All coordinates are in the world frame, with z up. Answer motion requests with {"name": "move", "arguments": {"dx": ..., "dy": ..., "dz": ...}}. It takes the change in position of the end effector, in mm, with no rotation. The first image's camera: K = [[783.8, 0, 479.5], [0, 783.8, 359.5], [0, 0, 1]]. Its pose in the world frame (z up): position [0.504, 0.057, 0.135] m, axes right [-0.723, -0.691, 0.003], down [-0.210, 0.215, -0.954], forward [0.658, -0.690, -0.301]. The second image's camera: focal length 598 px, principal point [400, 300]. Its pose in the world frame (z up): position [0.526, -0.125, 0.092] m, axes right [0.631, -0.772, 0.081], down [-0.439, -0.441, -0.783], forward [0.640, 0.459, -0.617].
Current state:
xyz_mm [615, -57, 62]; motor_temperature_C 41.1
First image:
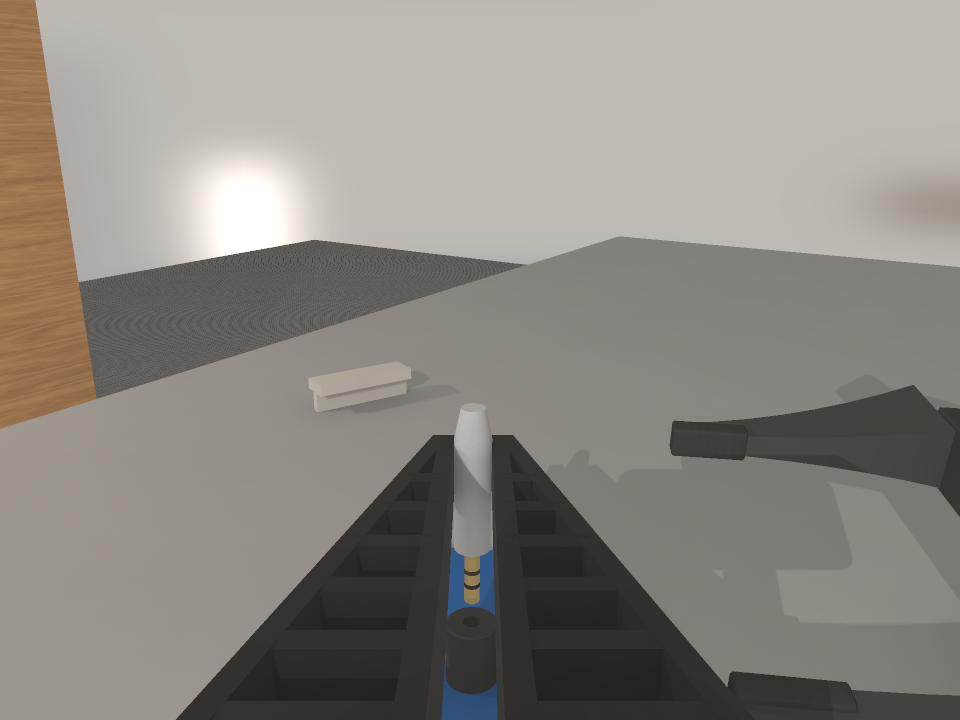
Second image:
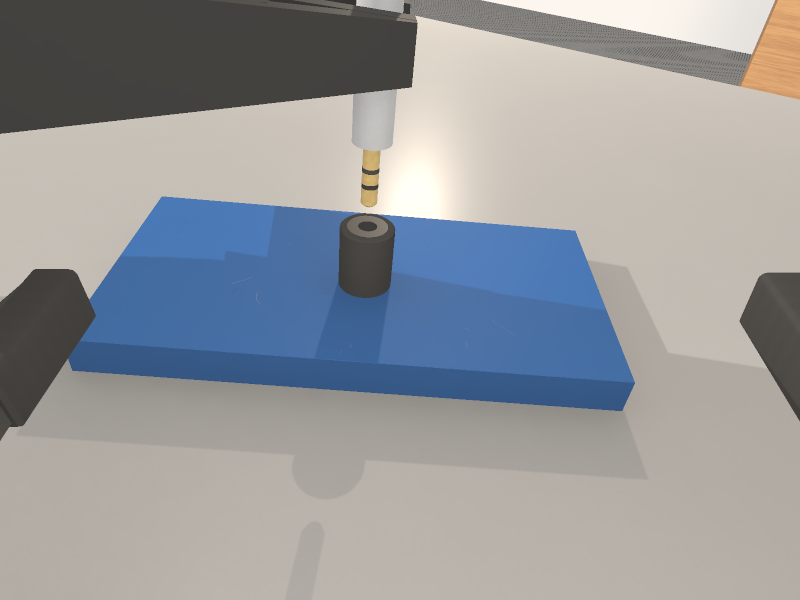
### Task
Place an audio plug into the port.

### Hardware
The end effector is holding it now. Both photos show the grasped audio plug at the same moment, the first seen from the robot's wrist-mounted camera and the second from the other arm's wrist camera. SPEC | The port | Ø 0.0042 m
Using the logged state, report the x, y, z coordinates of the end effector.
[615, -57, 62]
